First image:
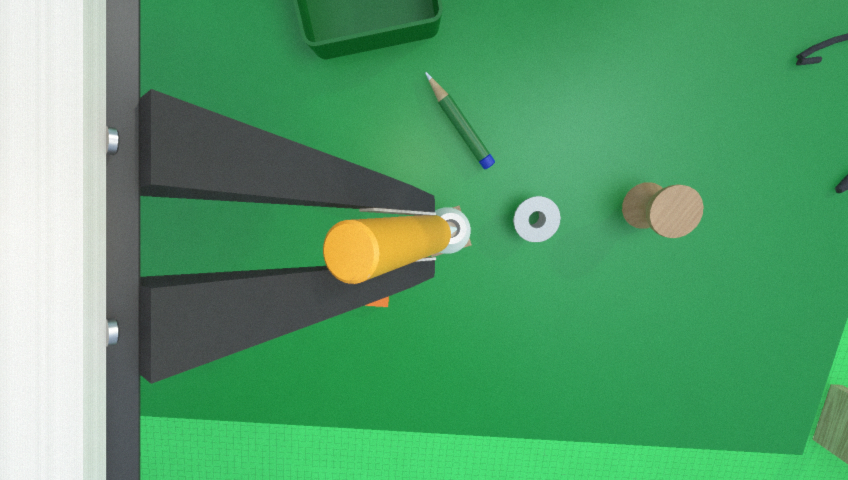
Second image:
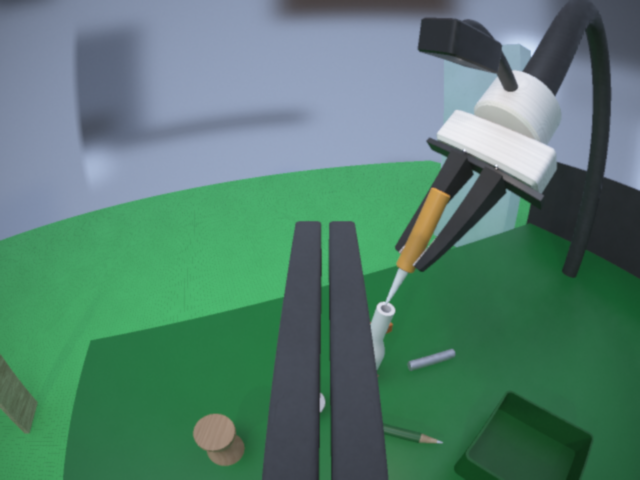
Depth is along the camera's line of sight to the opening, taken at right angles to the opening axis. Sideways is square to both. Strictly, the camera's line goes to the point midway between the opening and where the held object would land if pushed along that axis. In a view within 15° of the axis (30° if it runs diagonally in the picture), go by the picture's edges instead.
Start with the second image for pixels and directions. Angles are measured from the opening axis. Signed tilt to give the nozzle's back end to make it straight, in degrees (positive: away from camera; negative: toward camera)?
-17°

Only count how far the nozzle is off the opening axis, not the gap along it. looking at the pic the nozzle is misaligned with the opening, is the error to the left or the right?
to the left

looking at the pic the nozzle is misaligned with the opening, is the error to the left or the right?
to the left

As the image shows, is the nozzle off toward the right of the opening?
No

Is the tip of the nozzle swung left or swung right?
It's swung left.

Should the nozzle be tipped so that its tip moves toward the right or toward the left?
Its tip should move toward the right.

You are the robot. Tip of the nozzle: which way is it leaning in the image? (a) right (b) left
b

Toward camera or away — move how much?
1.4 mm away from the camera.

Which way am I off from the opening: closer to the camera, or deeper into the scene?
Closer to the camera.

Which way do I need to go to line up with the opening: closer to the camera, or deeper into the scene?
Deeper into the scene.
